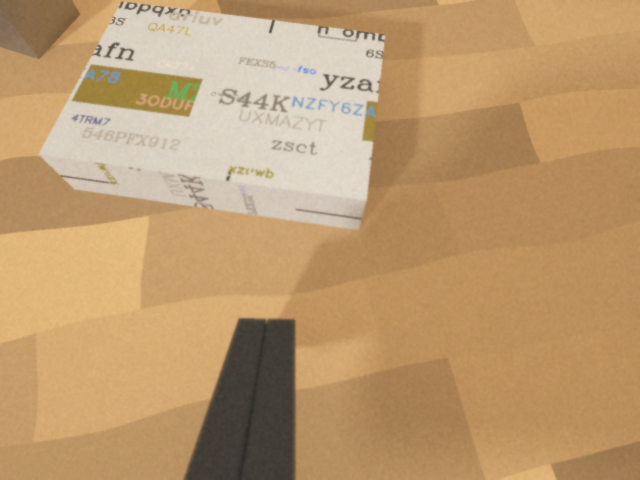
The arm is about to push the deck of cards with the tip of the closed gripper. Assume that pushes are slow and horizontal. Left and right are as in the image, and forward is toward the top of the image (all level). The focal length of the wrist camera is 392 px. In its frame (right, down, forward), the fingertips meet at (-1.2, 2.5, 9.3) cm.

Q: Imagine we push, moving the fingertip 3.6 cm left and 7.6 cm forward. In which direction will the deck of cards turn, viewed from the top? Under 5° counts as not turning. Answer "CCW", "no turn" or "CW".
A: CW
